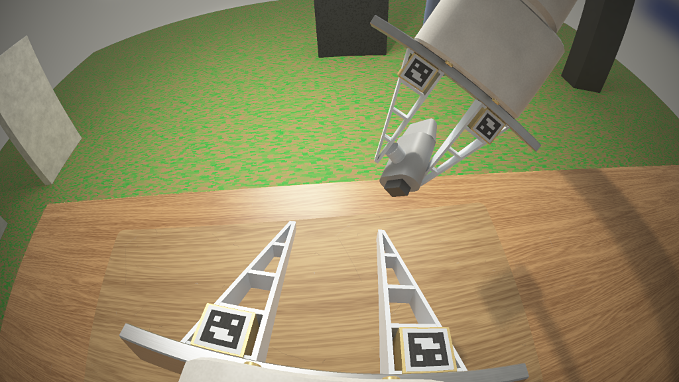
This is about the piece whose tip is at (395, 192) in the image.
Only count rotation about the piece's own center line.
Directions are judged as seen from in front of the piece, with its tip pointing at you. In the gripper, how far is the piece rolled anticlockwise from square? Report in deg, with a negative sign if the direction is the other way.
-23

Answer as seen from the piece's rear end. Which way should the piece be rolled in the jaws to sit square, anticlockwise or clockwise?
clockwise

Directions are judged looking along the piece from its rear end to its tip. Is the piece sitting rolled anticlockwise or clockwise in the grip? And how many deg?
anticlockwise, 23°
